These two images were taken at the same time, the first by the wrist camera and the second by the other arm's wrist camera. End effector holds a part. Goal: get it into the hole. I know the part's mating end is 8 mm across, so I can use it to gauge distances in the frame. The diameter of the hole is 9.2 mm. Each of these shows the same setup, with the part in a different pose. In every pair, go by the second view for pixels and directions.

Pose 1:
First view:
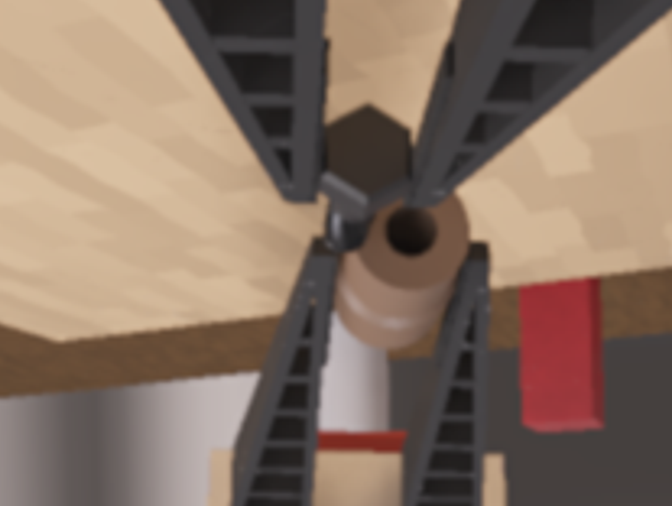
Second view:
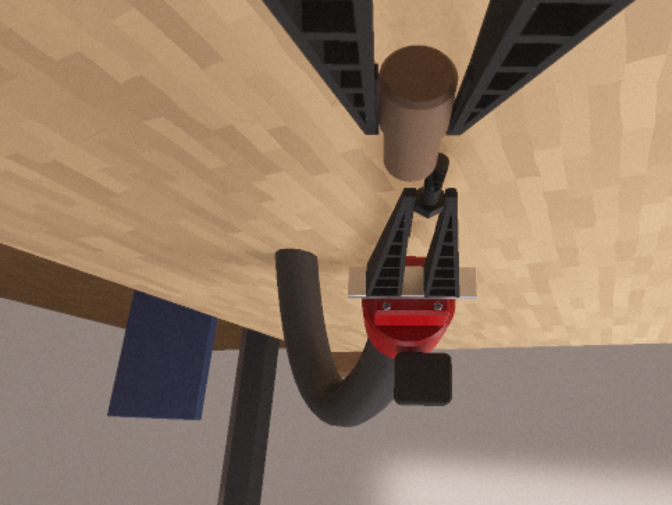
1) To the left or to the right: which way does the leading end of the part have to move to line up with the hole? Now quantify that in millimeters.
11 mm left

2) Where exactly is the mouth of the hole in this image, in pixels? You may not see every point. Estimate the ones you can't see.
(409, 158)

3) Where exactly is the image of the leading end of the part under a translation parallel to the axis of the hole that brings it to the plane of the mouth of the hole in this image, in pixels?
(439, 160)

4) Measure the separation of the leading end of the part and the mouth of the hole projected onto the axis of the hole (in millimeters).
1

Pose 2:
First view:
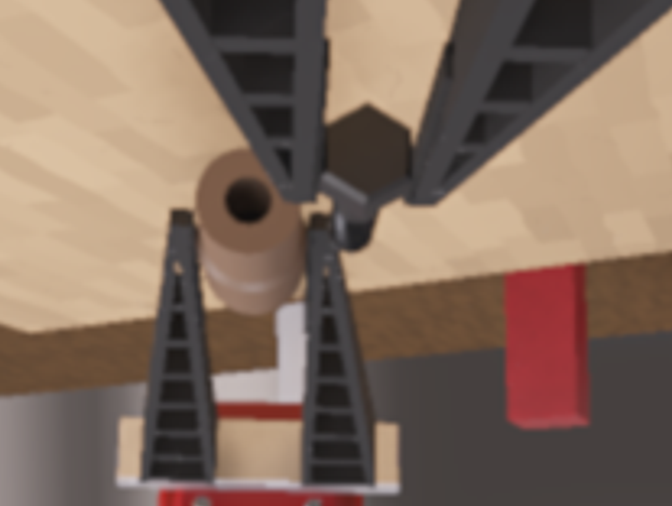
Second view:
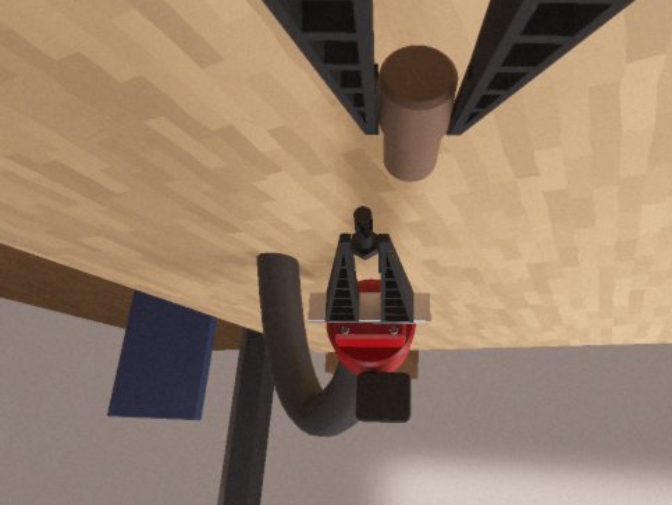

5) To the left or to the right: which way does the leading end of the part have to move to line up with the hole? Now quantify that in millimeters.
18 mm right

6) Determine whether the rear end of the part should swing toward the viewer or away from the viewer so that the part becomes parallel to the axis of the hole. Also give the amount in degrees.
0°

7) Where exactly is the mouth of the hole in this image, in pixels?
(409, 158)

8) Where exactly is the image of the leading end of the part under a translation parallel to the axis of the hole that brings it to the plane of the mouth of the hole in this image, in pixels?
(360, 186)

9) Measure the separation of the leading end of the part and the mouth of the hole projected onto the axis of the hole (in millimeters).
23

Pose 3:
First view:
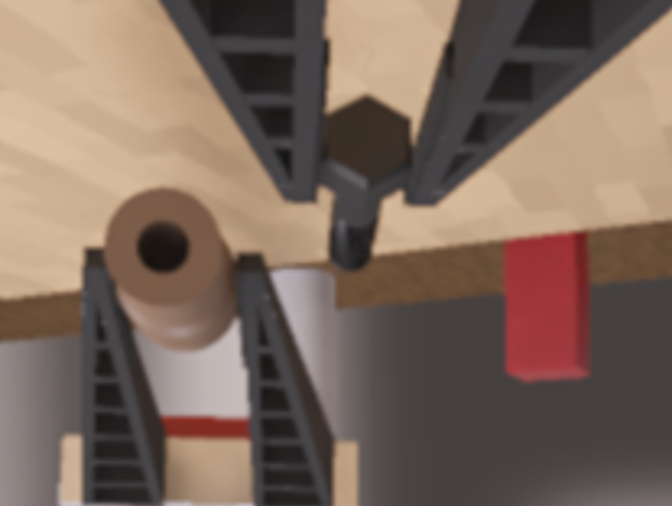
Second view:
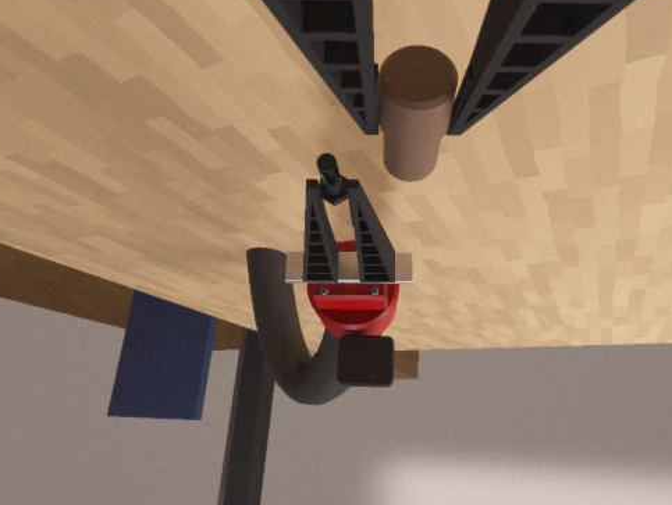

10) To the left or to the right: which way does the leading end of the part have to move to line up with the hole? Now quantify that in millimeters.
32 mm right

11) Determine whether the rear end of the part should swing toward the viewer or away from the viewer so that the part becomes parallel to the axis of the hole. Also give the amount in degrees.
11° toward

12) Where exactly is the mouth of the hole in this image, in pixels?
(409, 158)

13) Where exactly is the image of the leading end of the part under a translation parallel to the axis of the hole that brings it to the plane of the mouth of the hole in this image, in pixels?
(325, 158)

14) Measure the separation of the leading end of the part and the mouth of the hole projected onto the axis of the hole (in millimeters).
3

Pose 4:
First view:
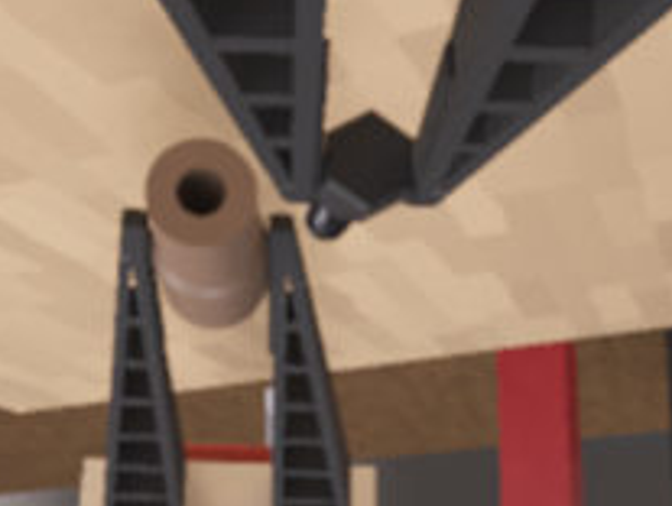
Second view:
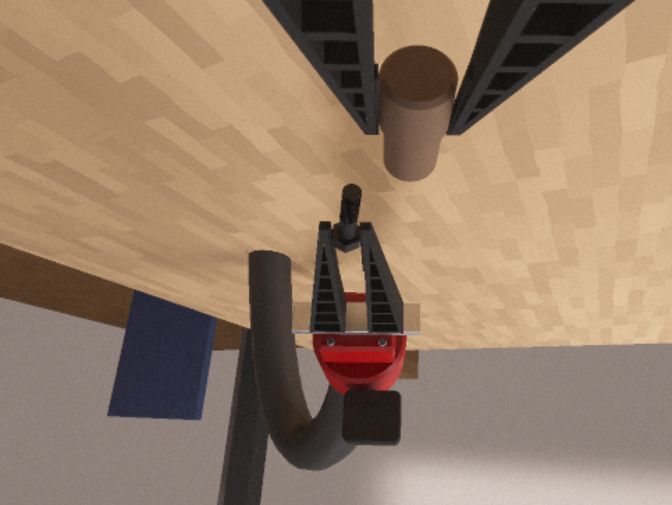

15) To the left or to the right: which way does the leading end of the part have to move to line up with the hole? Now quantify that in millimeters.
22 mm right

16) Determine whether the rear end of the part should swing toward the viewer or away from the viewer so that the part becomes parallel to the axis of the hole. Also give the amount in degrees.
10° away

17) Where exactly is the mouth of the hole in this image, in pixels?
(409, 158)

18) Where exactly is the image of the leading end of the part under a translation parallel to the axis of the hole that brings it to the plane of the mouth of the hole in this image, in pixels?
(350, 177)

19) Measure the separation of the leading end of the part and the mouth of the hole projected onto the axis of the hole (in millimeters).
10

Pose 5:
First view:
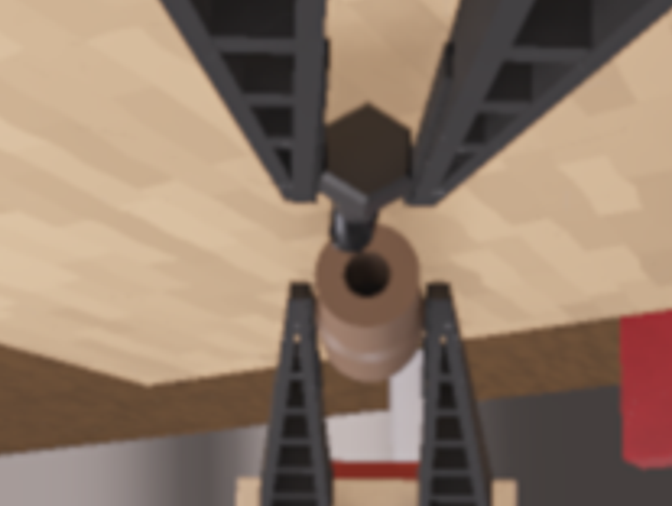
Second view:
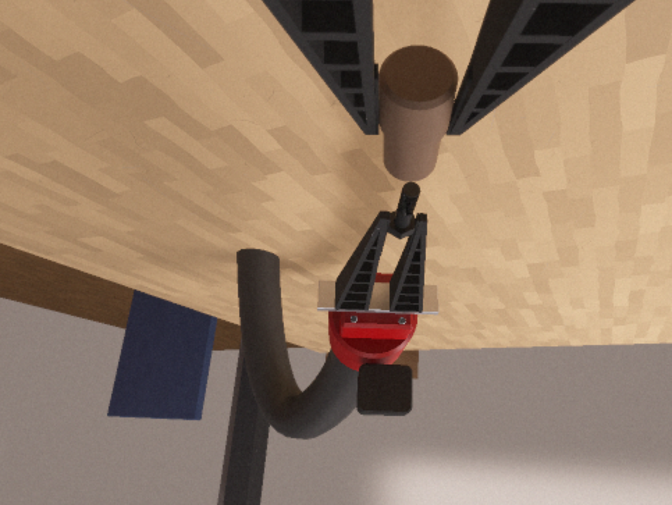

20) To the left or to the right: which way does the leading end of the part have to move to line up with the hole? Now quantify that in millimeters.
2 mm left

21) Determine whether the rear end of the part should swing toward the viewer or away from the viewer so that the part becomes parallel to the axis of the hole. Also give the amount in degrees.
3° away

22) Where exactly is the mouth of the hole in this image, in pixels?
(409, 158)

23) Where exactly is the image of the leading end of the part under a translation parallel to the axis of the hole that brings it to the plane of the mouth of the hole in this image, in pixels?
(415, 157)

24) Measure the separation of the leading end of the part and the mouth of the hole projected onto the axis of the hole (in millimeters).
24

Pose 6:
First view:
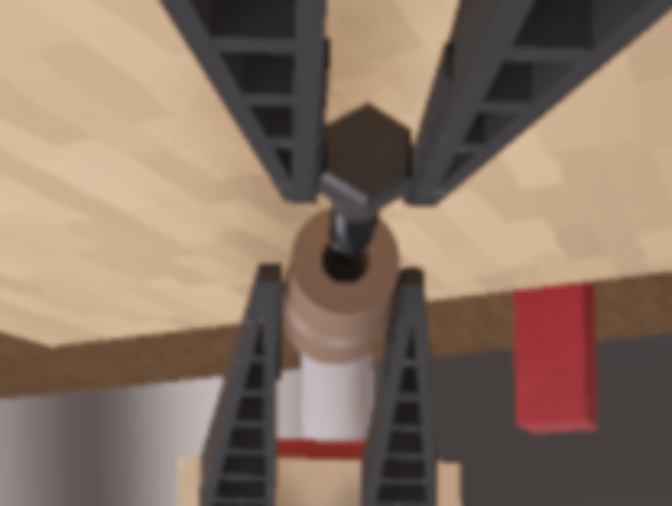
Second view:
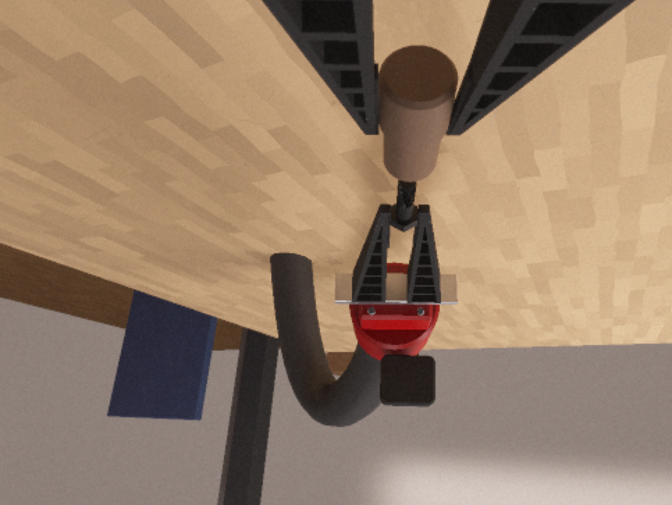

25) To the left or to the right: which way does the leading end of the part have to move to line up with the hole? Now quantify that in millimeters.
0 mm

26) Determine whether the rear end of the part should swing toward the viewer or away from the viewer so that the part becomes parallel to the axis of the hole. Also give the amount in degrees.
0°

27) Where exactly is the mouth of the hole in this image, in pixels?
(409, 158)

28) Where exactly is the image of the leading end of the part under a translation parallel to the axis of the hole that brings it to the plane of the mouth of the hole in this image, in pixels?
(409, 158)

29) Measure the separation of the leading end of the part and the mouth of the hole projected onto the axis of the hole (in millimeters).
17
